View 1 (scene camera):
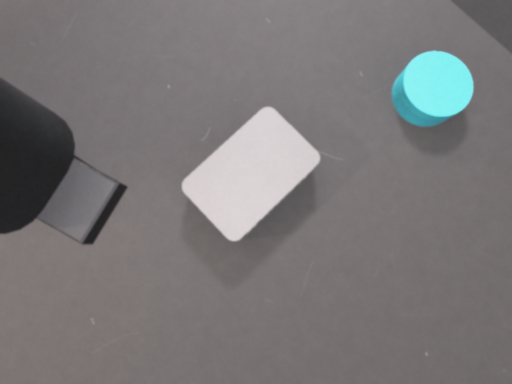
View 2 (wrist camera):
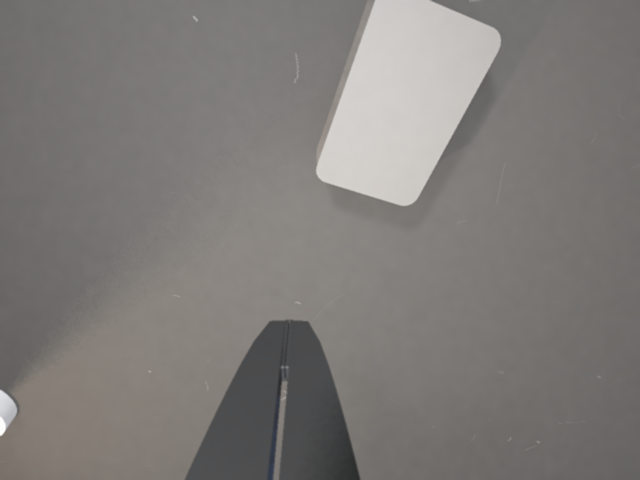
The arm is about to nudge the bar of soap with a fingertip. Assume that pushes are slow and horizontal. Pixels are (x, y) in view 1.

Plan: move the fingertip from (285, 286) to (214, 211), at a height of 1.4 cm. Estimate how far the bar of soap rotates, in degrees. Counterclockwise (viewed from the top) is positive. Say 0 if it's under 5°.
-32
